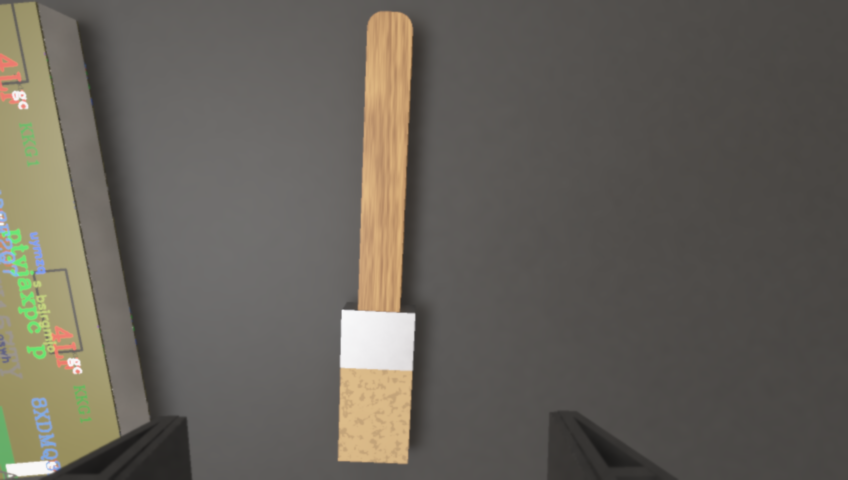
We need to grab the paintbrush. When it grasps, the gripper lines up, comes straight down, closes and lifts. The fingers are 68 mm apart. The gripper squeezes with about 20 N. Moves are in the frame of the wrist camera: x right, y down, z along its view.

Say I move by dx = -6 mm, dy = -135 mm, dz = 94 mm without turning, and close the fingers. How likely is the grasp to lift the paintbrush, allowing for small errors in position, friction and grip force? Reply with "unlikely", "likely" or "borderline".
borderline

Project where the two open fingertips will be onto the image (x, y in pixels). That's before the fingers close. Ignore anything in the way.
(298, 8) and (467, 7)
